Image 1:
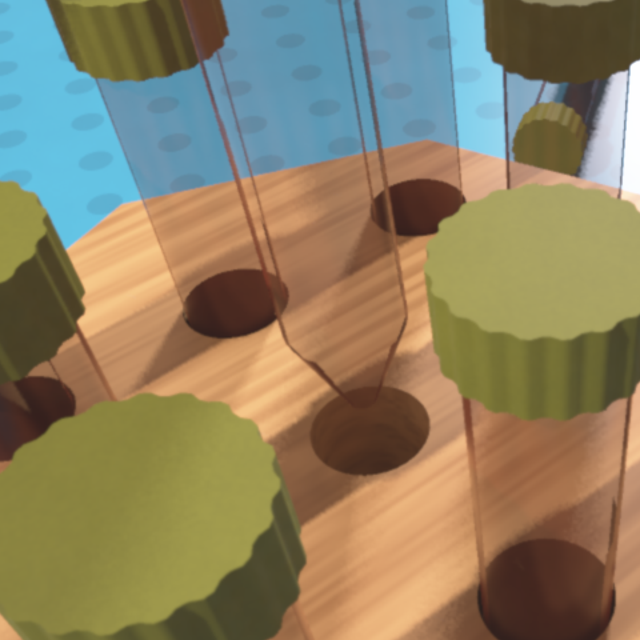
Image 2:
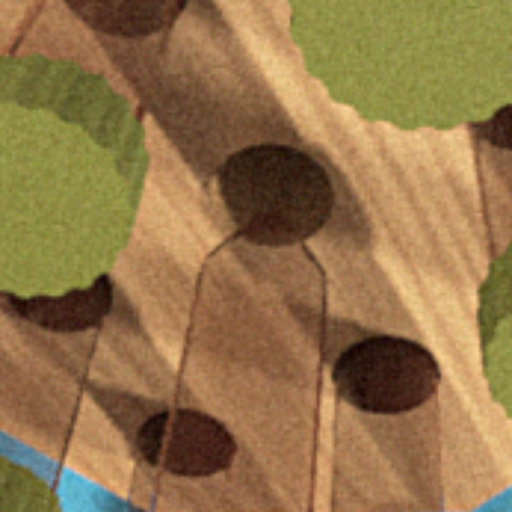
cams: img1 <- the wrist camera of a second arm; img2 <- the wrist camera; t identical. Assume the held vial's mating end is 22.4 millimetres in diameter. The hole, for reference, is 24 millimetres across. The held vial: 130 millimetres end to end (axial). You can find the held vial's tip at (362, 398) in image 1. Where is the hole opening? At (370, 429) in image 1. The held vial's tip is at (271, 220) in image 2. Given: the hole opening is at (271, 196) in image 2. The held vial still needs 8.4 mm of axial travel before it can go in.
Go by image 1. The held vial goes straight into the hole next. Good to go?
Yes. It's lined up and straight, so push it straight in.
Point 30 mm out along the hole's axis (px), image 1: (345, 314)
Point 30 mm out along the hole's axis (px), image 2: (260, 292)
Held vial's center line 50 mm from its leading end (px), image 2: (246, 406)
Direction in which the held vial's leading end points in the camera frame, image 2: [0.12, -0.71, 0.69]
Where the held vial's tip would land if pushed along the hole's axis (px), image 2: (274, 196)
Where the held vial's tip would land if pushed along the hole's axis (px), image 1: (369, 427)
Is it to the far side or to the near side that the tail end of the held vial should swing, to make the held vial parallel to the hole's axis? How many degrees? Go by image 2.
0°
